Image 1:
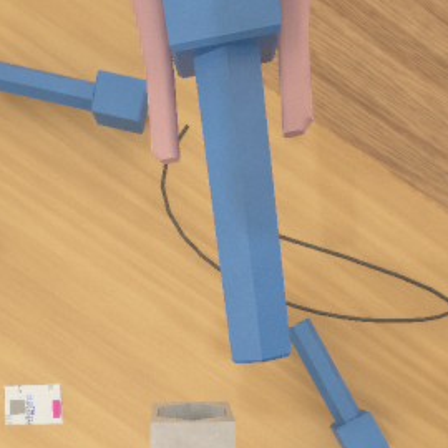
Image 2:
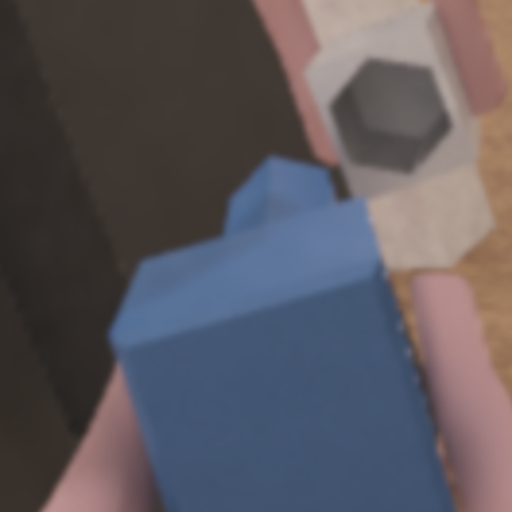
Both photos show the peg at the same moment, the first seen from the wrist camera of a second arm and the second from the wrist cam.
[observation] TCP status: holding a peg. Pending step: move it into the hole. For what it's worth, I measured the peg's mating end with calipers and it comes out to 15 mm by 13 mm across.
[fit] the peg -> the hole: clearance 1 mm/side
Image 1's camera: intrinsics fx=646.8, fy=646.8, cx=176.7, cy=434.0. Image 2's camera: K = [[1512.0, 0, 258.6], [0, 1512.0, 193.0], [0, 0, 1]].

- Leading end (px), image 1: [261, 357]
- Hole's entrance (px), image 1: [191, 411]
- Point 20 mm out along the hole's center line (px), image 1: [191, 319]
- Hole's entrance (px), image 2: [390, 116]
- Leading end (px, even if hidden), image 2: [287, 209]
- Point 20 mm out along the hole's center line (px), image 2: [380, 143]
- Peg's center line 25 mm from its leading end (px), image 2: [287, 249]
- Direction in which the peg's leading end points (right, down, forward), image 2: [0.02, -0.18, 0.98]
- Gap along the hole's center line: 10.8 mm
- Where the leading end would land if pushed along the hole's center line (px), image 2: [297, 191]
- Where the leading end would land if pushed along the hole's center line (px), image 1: [260, 405]

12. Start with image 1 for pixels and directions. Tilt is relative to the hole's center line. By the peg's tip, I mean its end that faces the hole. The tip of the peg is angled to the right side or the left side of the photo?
It is angled to the right side.

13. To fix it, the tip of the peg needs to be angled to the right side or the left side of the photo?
It needs to be angled to the left side.

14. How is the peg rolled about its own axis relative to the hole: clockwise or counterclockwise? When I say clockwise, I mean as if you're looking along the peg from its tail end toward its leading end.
Clockwise

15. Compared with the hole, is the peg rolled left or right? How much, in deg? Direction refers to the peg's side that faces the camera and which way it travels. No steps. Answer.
Left, 4.7°

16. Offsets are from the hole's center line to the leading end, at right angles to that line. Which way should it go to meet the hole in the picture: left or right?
Left

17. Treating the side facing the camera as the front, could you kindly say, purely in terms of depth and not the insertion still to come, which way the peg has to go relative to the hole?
Toward the front

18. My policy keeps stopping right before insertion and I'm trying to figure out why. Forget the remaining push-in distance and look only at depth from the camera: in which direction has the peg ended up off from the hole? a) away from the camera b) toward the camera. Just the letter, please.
a
